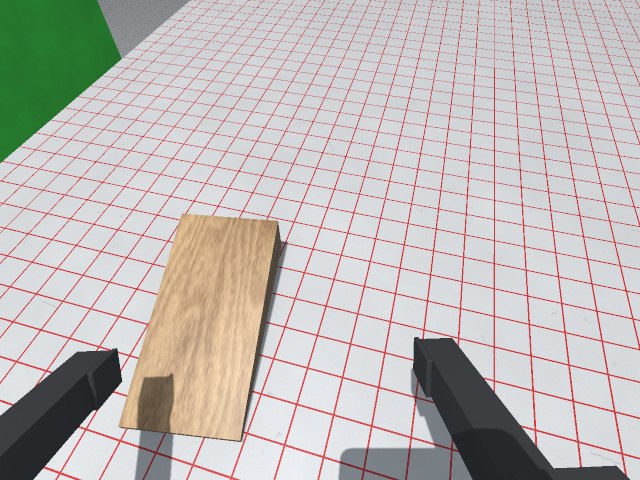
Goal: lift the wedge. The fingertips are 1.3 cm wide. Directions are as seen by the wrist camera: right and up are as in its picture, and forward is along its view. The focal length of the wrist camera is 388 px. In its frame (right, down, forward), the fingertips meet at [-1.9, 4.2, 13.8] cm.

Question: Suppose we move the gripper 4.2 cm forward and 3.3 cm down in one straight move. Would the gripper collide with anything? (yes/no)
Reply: yes

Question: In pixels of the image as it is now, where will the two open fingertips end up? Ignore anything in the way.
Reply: [168, 406] and [392, 397]

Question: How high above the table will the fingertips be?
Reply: -0.9 cm

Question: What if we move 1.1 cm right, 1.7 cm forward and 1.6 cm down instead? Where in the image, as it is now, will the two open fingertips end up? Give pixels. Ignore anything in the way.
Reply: [168, 392] and [429, 382]

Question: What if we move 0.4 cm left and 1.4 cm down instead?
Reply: [109, 403] and [402, 392]
